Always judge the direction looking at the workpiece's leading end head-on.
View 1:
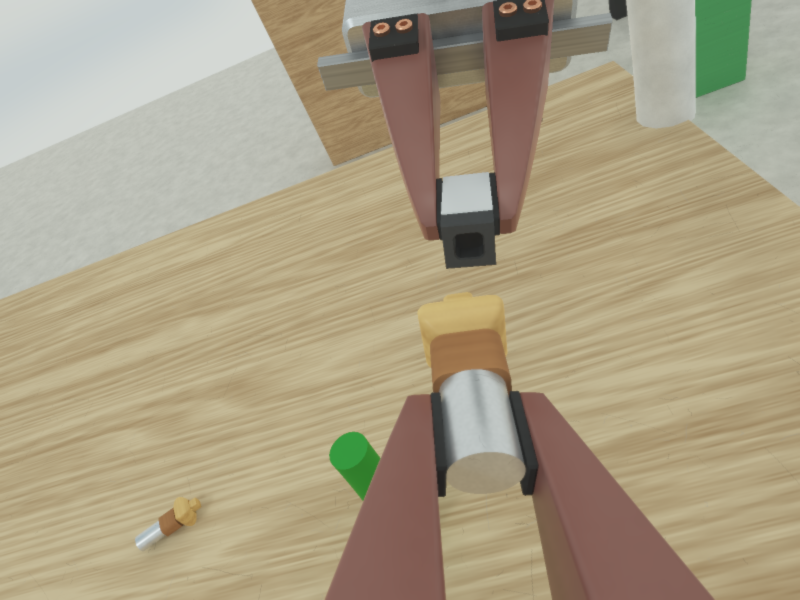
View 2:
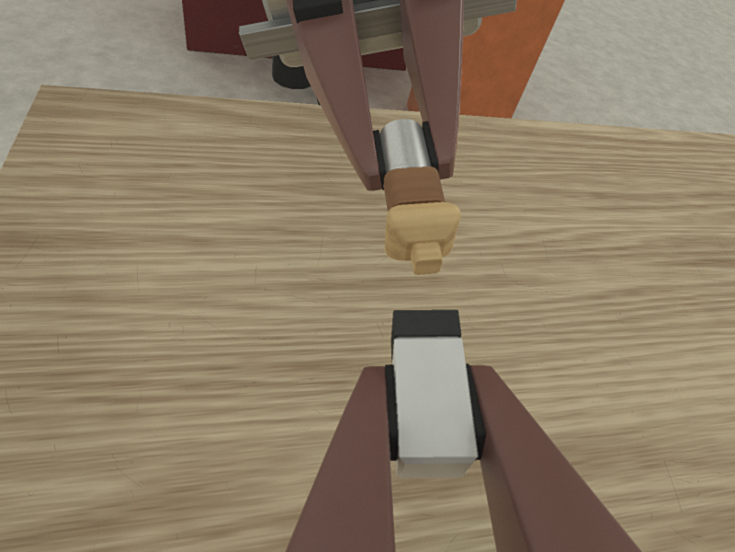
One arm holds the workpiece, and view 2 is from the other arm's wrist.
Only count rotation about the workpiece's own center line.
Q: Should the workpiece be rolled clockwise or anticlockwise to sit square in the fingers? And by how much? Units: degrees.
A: 8° anticlockwise
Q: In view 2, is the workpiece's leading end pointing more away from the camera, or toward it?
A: Toward
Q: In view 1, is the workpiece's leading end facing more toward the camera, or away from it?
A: Away
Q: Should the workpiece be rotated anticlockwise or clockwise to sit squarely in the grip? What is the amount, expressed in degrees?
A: 8° anticlockwise
